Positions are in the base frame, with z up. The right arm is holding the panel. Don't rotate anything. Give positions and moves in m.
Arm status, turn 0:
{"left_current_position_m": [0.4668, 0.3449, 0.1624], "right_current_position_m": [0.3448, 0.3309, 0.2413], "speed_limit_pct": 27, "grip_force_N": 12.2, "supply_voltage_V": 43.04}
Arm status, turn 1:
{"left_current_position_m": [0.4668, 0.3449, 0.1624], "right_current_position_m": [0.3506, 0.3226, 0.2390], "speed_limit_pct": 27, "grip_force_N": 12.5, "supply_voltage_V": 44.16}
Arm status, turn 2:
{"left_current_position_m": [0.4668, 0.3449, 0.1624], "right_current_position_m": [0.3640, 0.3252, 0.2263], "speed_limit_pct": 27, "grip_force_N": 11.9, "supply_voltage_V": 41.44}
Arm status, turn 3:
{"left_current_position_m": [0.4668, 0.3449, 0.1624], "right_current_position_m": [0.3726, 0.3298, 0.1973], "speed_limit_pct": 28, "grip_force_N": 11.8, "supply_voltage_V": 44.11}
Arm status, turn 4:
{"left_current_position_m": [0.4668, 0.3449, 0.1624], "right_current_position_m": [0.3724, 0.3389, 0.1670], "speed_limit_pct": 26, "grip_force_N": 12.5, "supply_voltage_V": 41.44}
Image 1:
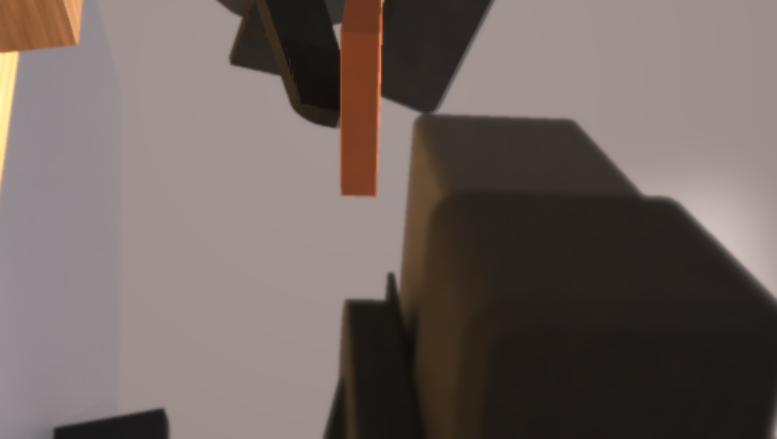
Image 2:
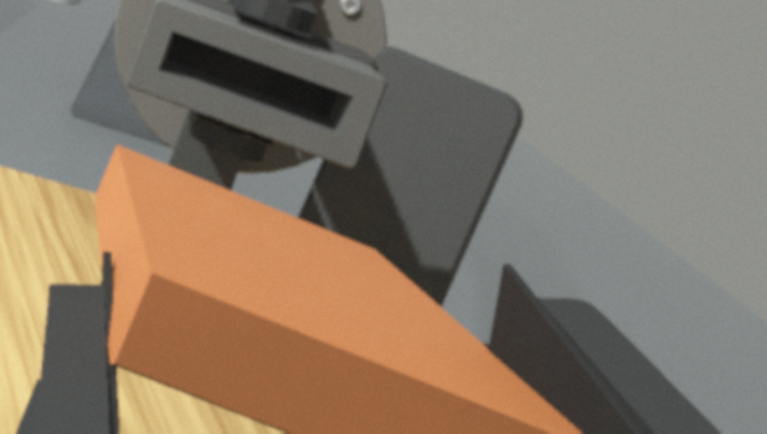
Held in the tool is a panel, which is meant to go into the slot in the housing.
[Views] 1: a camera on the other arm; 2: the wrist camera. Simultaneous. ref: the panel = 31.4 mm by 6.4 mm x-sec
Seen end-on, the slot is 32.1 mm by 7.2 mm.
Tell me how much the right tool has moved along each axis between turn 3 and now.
[-0.0002, 0.0091, -0.0303]
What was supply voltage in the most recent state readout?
41.44 V
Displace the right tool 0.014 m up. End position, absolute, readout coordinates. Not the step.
[0.3724, 0.3389, 0.1810]
